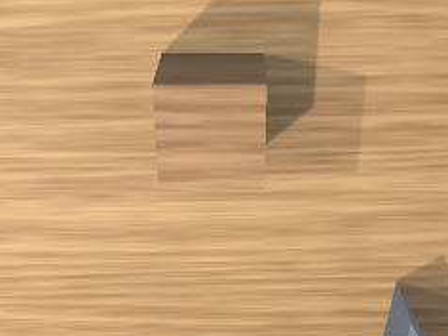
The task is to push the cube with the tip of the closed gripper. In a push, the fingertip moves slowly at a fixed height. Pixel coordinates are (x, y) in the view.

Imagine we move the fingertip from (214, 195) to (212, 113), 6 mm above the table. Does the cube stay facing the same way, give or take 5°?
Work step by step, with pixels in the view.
In the view, it goes mostly up.
The center of mass is at (212, 119). Projected to the push's height, it's at (212, 108).
The push's line passes through the center of mass.
Pushing up, through the center of mass, slides it with almost no turn.
Answer: Yes.
